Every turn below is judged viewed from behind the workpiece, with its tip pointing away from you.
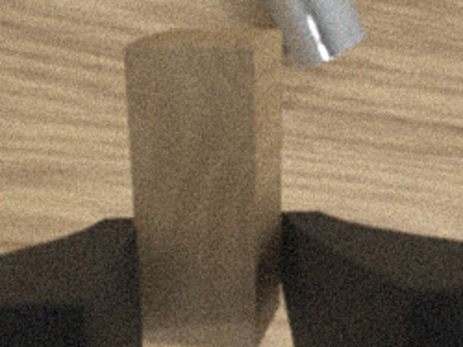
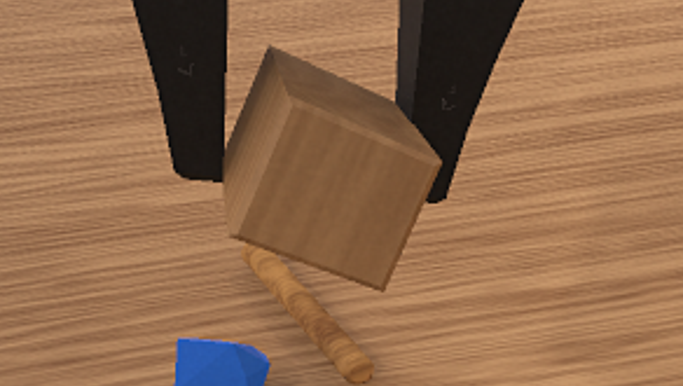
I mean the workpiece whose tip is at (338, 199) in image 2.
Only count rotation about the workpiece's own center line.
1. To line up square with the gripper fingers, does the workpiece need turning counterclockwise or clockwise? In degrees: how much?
clockwise, 18.3°
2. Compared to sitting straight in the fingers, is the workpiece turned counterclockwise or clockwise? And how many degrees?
counterclockwise, 18.3°
